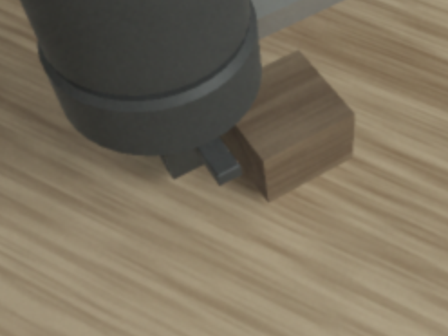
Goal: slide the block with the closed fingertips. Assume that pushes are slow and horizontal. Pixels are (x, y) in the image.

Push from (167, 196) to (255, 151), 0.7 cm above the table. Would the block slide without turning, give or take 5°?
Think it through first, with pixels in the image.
In the image, it goes mostly right.
The center of mass is at (283, 125). Projected to the push's height, it's at (284, 137).
The push's line passes through the center of mass.
Pushing right, through the center of mass, slides it with almost no turn.
Answer: Yes
